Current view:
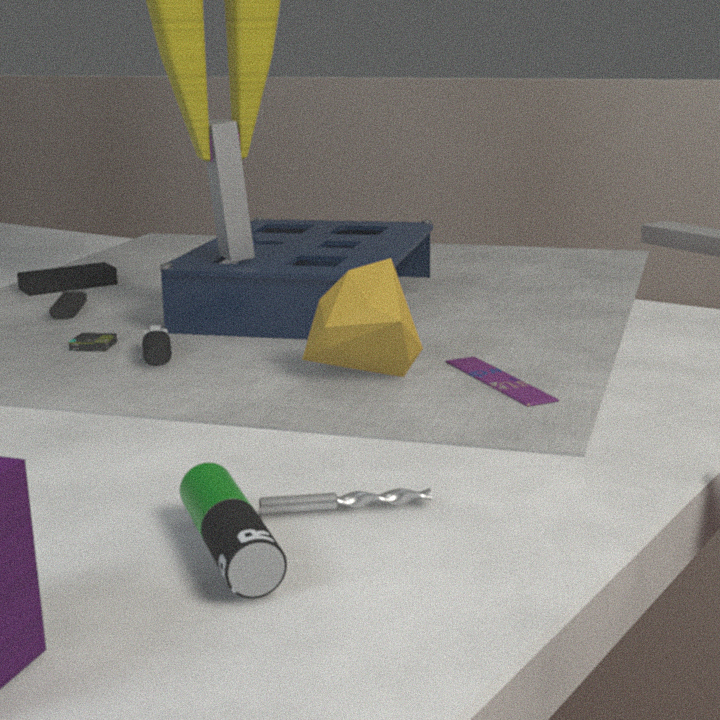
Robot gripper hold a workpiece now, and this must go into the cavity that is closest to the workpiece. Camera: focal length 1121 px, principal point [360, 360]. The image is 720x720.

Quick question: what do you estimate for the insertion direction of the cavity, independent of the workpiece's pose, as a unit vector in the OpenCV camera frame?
[0.02, 0.96, 0.28]
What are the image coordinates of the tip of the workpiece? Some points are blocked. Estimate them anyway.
[236, 256]
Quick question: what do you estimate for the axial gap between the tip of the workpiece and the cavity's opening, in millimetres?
1.8 mm
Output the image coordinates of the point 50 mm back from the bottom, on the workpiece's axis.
[224, 165]
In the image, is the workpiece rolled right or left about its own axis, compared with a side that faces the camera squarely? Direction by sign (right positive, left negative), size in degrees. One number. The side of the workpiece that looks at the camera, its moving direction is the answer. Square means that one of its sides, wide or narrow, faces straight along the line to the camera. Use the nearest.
13
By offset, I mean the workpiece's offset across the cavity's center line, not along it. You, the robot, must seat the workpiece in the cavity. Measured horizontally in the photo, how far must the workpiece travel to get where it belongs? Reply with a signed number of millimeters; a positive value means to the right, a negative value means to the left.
-3.1 mm
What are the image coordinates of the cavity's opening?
[231, 258]
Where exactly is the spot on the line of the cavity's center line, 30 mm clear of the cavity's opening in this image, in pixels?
[228, 204]
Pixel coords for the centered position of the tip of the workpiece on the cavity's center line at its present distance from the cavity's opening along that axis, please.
[231, 255]
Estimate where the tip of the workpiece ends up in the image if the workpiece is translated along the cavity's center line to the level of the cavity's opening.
[237, 259]
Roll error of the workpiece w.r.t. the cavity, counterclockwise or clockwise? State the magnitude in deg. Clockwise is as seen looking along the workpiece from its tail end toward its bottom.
Counterclockwise, 34°
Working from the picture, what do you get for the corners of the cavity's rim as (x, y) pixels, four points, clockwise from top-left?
[210, 263], [227, 253], [251, 254], [235, 263]
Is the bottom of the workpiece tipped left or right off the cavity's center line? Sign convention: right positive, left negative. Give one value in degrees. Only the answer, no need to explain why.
5
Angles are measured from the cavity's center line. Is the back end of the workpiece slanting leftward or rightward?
It slants leftward.
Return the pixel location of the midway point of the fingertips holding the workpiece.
[222, 159]
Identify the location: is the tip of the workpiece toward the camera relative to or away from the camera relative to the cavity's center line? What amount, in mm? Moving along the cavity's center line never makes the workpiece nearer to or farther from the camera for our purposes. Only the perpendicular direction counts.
Can't tell exactly from this view: probably between 5.0 mm toward and 7.0 mm away. I'd look again from closer, or from another side.
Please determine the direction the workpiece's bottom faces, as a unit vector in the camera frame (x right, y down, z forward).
[0.10, 0.95, 0.30]
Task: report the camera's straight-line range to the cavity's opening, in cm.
63.0 cm
